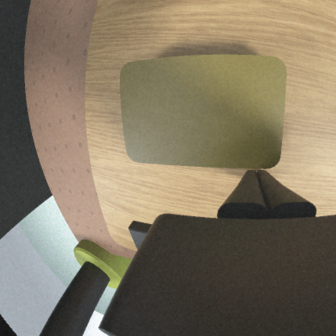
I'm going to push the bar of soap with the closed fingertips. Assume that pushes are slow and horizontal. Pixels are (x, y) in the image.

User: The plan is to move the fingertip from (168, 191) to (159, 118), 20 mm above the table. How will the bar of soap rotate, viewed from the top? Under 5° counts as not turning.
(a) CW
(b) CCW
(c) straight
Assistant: a
